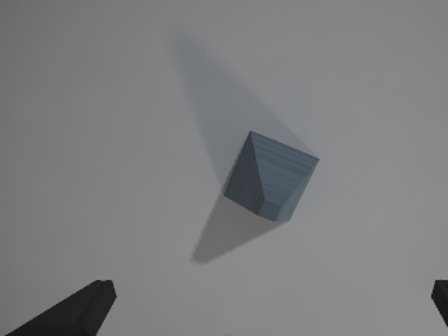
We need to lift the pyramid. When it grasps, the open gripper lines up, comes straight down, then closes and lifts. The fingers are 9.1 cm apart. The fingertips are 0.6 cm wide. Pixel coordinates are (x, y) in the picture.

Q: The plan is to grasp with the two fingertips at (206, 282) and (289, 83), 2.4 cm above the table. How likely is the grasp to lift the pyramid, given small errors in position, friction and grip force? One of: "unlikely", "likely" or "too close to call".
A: too close to call
